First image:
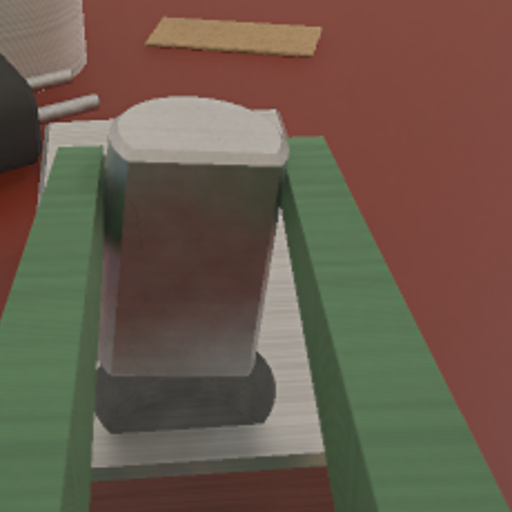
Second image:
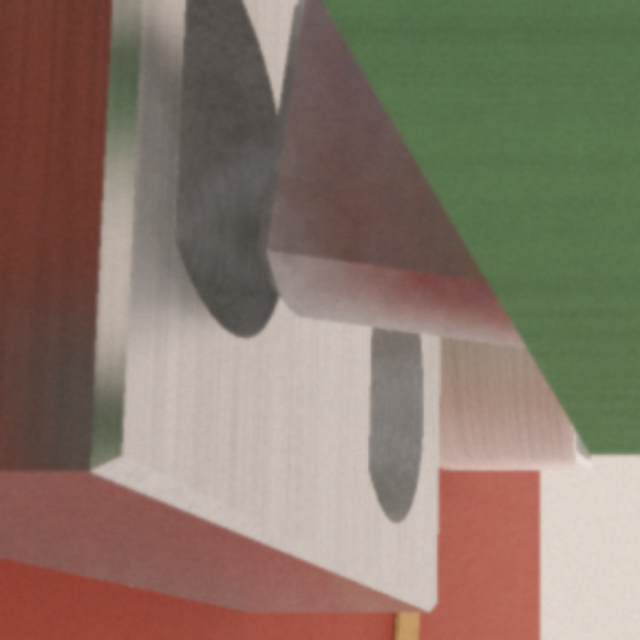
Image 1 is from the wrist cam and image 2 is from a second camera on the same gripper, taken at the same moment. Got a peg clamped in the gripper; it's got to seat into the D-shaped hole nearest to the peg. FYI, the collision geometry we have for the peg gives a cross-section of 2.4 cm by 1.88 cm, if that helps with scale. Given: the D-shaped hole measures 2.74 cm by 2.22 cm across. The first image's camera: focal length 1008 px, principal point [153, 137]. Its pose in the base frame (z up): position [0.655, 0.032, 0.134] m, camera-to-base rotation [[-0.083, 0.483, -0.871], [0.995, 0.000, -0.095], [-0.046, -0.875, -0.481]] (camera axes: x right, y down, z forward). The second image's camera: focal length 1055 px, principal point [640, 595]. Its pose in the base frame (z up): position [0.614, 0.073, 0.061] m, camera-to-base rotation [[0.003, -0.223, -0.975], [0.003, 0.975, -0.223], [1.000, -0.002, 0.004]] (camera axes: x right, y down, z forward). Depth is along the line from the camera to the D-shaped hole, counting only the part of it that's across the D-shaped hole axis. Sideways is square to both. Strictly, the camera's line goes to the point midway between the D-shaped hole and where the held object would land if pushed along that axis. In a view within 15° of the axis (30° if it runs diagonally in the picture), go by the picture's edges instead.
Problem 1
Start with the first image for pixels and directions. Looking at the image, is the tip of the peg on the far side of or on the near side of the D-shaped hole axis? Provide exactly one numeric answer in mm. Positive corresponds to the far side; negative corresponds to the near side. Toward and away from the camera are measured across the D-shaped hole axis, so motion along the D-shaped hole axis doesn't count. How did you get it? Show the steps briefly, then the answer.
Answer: The first image: tip at [174, 351], D-shaped hole at [183, 386]
The second image: tip at [298, 161], D-shaped hole at [229, 154]
Let g be the gap along the axis, d the offset away from the first image's camera, and s the offset to the right in the first image
s ≈ -1.1 mm
In the first image it looks 5.1 mm out along the axis: 0.73 g + 0.68 d = 5.1
In the second image it looks 5.1 mm out along the axis: 0.94 g + 0.29 d - 0.17 s = 5.1
Solving: g = 4.4 mm, d = 2.8 mm
Final answer: 2.8
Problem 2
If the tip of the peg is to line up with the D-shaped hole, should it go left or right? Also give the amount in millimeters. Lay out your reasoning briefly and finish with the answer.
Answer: Tip at [174, 351], D-shaped hole at [183, 386]
Gap along the axis ≈ 4.3 mm
Pushed straight in, it lands at [175, 373]
Its miss has a component of 7.5 px left
Scale that way ≈ 6.72 px/mm
Offset = 7.5 / 6.72 = 1.1 mm
Final answer: right, 1.1 mm
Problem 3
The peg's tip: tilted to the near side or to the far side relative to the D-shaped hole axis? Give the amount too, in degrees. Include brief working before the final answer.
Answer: If it were straight, the peg would be seen about 49° from end-on
It's seen about 52° from end-on
Its rear end leans 52 - 49 = 3° to the far side, so its tip points to the near side
Final answer: near side, 3 deg
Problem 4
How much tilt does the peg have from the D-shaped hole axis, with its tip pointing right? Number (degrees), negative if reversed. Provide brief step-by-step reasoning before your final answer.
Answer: Tip at [174, 351]
30 mm back along its center line: [194, 174]
If it were straight, that would be at [165, 178]
The difference has a component of 28.9 px right
At about 7.45 px/mm, that's 28.9 / 7.45 = 3.9 mm
Its rear end leans asin(3.9 / 30) = 7° that way, so its tip points left
Final answer: -7
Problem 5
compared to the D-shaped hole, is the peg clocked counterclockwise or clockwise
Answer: counterclockwise
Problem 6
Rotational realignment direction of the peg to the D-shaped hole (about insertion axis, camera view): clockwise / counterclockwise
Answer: clockwise
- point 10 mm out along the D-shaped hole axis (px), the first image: [180, 333]
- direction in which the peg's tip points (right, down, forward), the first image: [-0.08, 0.89, 0.45]
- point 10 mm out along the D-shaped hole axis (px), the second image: [360, 154]
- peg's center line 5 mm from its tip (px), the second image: [360, 170]
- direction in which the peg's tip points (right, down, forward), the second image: [-0.99, -0.13, -0.02]
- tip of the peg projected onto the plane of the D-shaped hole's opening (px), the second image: [243, 161]
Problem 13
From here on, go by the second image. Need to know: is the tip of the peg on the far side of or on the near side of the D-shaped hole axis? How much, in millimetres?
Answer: far side, 3.0 mm
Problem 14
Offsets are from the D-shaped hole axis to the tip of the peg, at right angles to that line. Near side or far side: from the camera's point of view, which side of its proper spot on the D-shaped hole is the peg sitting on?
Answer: Far side
